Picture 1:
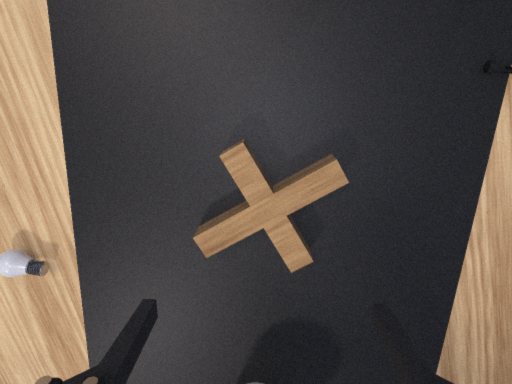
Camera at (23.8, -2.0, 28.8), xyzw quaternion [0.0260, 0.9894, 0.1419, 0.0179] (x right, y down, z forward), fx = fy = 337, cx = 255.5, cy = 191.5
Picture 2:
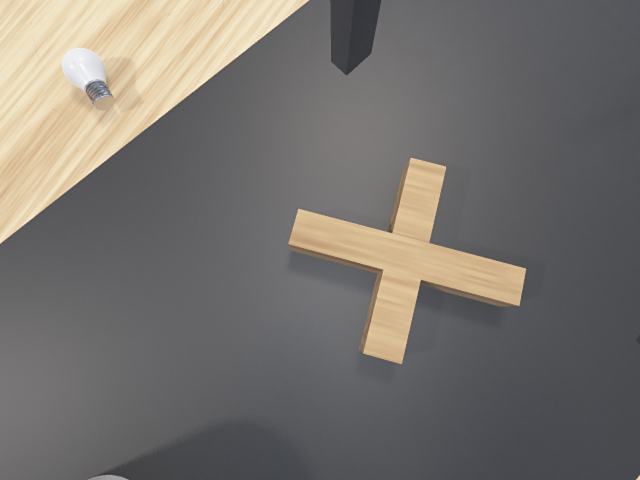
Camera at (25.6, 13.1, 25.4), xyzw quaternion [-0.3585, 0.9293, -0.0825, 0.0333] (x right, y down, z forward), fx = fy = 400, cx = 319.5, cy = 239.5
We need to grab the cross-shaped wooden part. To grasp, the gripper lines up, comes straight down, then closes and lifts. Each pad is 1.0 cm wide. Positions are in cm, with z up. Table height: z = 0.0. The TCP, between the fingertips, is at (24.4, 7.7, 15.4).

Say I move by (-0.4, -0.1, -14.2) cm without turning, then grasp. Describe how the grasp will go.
It's held firmly, and lifts cleanly.
